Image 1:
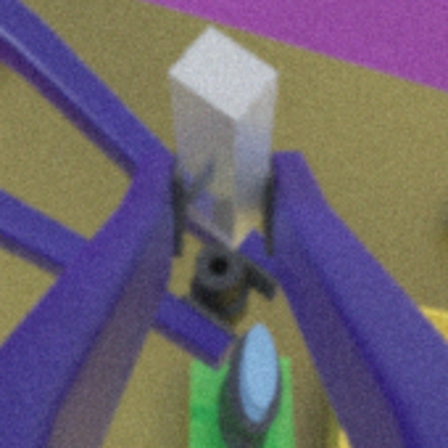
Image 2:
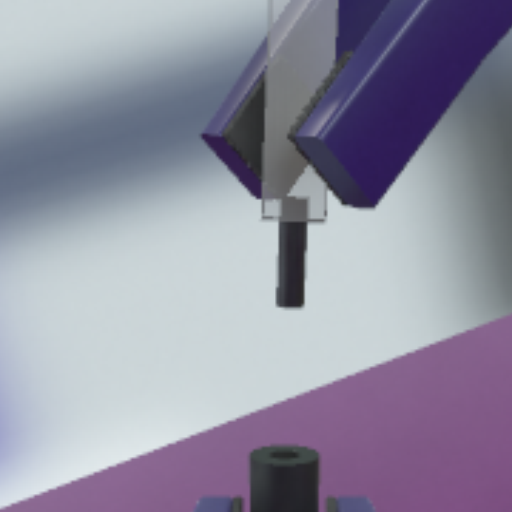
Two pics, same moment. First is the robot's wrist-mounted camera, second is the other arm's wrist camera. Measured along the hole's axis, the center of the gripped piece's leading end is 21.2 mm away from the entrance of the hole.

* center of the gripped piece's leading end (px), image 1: x=224, y=234
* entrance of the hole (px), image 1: x=219, y=265
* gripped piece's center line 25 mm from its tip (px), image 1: x=223, y=186
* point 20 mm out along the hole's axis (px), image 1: x=218, y=228
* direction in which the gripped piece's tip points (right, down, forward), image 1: [0.03, 0.40, 0.92]
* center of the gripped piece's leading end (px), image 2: x=289, y=306
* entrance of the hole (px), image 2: x=284, y=454
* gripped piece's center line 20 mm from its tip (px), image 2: x=296, y=158
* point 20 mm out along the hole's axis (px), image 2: x=284, y=317
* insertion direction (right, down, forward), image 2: [0.00, 0.94, 0.33]
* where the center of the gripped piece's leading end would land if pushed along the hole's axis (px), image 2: x=289, y=451
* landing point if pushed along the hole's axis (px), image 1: x=224, y=273
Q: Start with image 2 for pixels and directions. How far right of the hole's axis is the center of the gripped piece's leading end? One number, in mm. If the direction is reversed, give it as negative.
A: 0.7
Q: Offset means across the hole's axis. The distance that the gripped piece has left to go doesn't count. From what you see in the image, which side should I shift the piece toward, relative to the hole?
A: The left
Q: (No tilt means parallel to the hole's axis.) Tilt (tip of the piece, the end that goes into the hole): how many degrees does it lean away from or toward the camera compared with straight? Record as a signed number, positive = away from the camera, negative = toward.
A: -2°
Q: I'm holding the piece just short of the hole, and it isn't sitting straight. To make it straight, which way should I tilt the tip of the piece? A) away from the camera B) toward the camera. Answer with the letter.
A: A
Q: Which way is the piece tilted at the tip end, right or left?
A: Left
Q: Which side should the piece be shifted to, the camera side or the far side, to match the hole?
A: The camera side, 1.9 mm.
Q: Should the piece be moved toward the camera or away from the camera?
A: toward the camera
